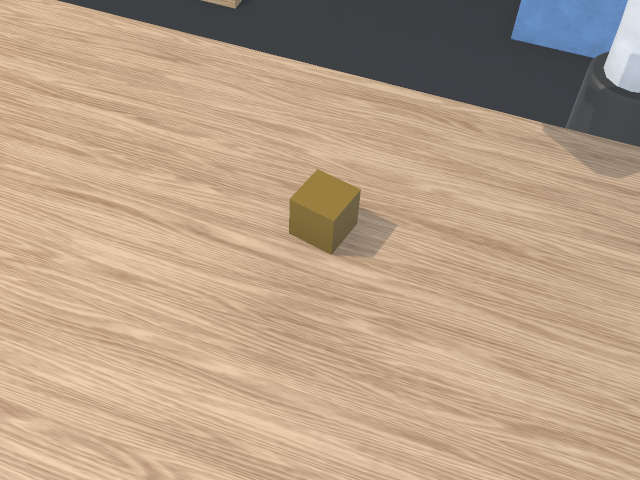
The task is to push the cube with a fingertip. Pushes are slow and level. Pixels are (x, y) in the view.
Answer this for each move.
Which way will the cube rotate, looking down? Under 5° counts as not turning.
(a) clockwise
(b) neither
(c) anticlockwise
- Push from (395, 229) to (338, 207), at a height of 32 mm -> b
